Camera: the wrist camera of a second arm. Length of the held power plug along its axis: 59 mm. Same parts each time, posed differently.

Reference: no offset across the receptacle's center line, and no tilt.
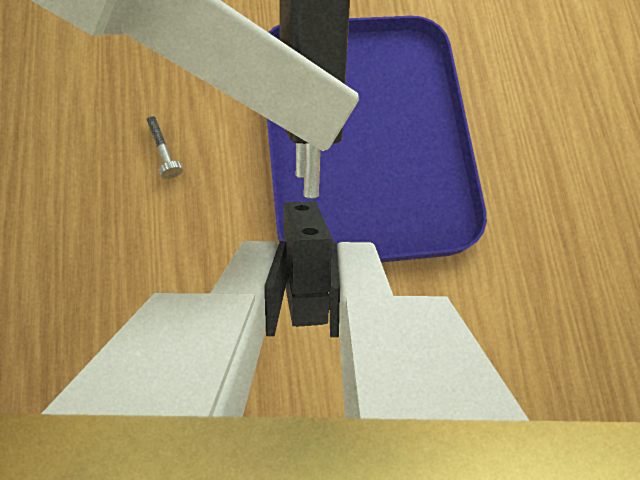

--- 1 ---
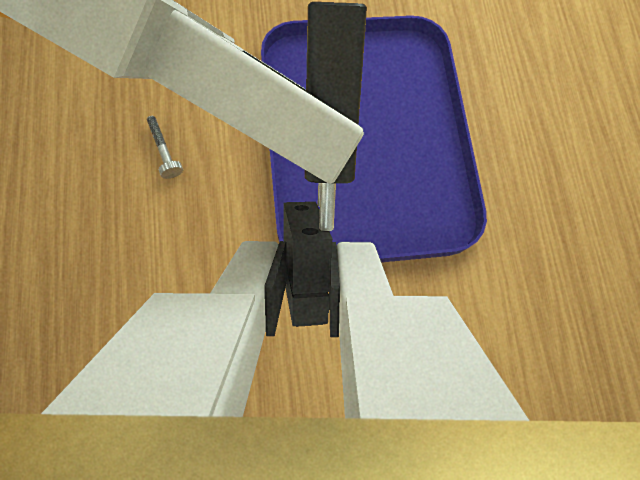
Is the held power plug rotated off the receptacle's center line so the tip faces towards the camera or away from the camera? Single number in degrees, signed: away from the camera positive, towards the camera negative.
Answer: 0.0
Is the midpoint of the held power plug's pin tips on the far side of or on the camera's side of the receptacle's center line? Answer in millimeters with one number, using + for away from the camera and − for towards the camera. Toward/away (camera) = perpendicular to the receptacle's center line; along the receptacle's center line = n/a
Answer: 1.5
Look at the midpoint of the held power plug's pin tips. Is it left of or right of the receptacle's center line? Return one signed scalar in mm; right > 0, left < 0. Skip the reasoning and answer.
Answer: 6.1
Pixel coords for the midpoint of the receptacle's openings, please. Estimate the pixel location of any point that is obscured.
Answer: (305, 218)
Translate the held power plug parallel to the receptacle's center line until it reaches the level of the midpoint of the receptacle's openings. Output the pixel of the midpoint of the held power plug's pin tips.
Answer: (325, 217)

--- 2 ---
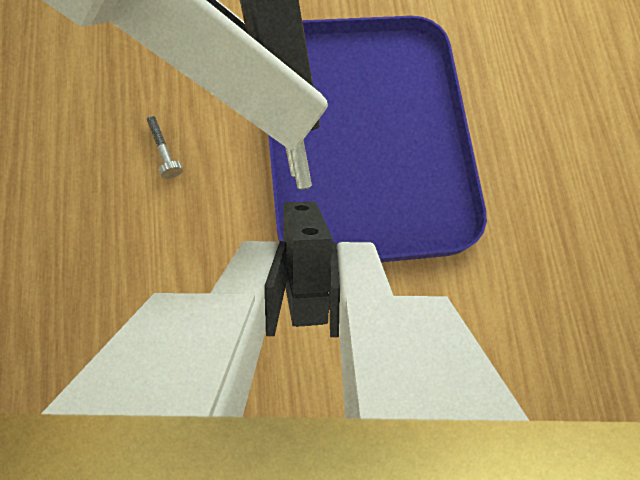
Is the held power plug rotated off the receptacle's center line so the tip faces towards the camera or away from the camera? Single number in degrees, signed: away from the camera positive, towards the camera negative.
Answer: -4.6
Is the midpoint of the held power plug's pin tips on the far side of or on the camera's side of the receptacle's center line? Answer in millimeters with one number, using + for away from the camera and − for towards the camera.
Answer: 6.4
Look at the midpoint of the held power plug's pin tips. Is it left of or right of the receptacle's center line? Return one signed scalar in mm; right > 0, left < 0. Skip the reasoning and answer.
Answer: -1.7
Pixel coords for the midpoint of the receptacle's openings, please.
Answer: (305, 218)
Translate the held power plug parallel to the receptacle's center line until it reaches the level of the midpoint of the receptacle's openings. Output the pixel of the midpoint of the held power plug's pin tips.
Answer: (300, 211)

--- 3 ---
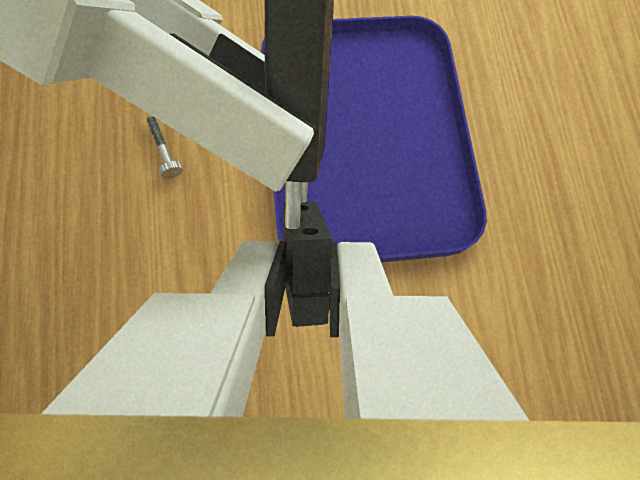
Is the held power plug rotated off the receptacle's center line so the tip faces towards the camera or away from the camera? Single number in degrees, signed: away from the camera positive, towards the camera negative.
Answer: 2.9
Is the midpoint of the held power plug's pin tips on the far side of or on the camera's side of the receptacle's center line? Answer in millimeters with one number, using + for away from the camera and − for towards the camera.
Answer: -1.4
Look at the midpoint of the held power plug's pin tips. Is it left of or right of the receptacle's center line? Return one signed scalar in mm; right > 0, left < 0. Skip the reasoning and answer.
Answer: -2.9
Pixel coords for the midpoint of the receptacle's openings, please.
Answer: (305, 218)
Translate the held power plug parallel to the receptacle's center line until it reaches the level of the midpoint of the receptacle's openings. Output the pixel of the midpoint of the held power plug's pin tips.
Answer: (296, 220)

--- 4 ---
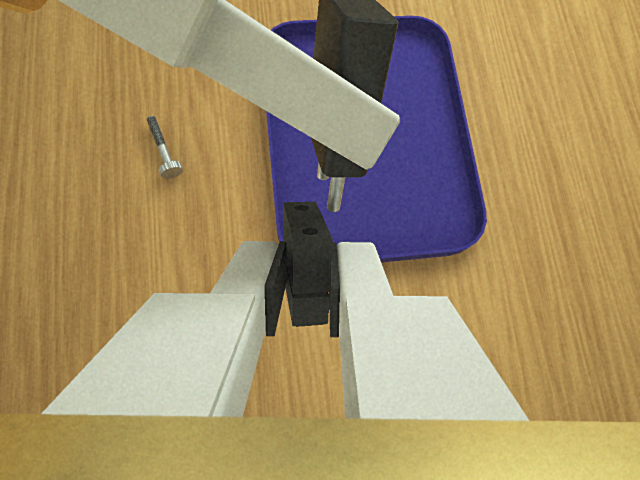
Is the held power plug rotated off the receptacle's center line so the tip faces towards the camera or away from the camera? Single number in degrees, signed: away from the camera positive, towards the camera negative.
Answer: 14.5
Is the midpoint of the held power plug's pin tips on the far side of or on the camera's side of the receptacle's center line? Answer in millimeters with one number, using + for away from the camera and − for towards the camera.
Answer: 15.5
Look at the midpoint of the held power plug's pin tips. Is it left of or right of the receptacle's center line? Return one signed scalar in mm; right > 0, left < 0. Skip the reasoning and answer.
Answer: 6.9
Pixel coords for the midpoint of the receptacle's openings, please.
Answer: (305, 218)
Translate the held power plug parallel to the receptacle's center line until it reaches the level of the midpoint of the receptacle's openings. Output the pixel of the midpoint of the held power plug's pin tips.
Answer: (327, 202)
